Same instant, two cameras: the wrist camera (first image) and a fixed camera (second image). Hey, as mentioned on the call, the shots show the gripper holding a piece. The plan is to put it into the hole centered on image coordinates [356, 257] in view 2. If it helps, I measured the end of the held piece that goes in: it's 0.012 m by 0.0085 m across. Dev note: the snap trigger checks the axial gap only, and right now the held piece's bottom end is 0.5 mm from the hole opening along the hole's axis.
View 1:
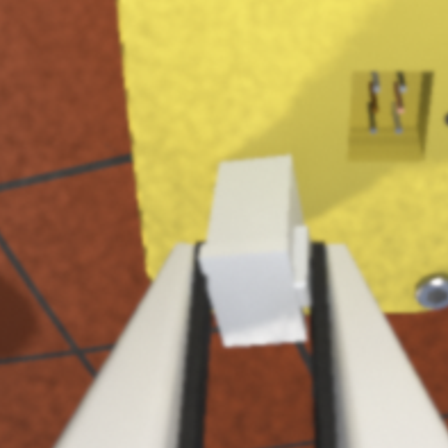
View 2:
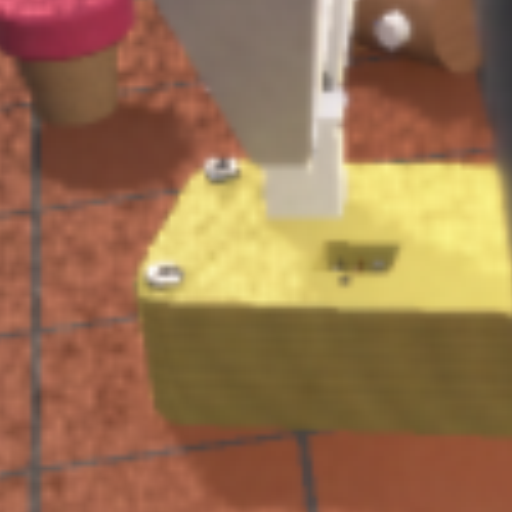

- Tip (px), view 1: (263, 197)
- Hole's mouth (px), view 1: (389, 118)
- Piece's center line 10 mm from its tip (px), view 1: (259, 250)
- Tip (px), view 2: (306, 206)
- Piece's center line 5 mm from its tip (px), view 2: (304, 178)
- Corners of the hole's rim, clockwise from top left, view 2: (323, 241), (402, 243), (389, 273), (309, 271)
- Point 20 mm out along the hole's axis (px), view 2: (342, 144)
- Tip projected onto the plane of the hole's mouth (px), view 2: (306, 209)
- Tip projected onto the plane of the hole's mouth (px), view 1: (264, 194)

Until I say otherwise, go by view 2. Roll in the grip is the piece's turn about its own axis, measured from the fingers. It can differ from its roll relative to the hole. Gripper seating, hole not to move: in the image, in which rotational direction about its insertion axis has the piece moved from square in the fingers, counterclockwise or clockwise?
Counterclockwise

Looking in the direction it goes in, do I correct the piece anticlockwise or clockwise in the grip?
clockwise

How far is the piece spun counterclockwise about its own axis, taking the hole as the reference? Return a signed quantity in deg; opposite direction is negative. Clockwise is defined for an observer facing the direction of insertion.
9

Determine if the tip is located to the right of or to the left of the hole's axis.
Left

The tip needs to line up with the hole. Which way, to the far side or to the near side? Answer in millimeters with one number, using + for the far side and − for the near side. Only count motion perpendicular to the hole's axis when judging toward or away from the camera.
-17.2

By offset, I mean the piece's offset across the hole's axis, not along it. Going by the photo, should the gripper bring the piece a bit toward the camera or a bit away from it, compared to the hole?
A bit toward the camera, 17.2 mm.
